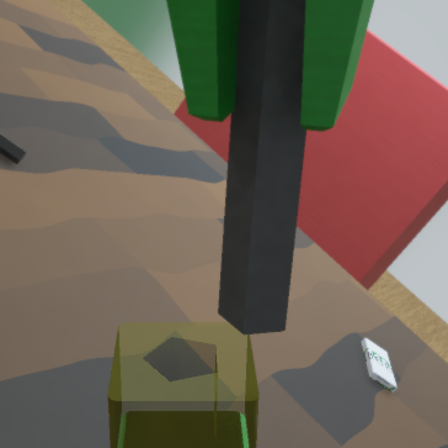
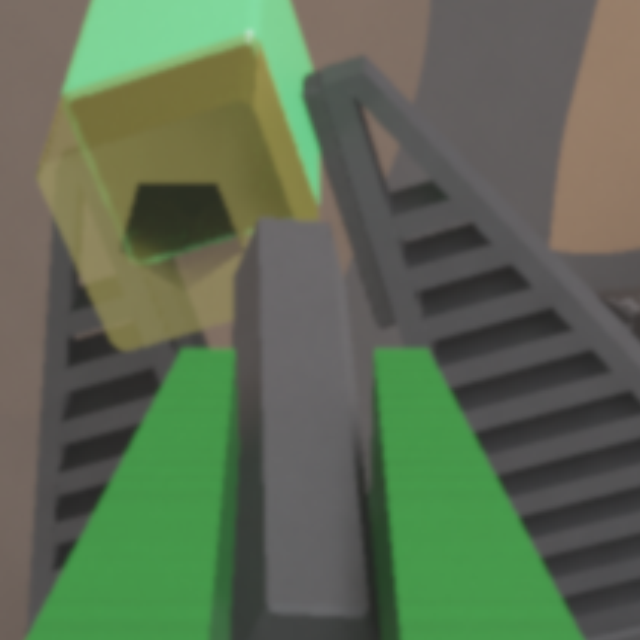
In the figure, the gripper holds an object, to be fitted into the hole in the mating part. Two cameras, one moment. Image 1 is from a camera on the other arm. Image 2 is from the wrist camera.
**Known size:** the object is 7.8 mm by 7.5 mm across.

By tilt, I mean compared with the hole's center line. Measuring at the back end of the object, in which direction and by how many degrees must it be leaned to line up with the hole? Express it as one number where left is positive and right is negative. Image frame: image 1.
+2.3°
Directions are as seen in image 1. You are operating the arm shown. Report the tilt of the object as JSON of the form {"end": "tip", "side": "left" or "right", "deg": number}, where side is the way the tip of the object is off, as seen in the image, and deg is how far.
{"end": "tip", "side": "left", "deg": 2.3}
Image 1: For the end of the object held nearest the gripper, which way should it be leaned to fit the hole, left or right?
left
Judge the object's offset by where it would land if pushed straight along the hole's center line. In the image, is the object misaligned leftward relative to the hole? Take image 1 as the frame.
No
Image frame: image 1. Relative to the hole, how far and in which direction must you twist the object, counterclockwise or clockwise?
Twist it 5.2° counterclockwise.
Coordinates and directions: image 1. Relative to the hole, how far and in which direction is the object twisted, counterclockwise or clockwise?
It's twisted 5.2° clockwise.
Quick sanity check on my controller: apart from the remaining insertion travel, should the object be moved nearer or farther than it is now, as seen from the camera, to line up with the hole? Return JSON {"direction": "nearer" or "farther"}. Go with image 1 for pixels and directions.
{"direction": "farther"}
